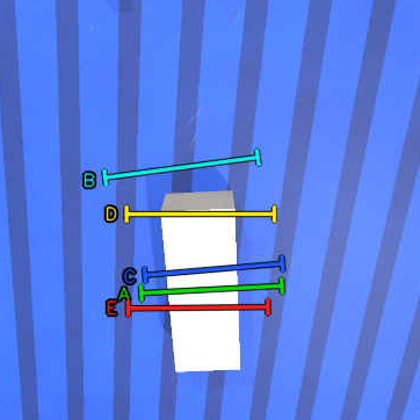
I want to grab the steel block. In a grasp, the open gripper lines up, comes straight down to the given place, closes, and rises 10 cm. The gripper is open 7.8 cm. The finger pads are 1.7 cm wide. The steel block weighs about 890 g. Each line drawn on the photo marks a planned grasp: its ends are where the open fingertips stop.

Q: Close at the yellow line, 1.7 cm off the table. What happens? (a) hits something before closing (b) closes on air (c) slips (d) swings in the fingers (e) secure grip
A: d
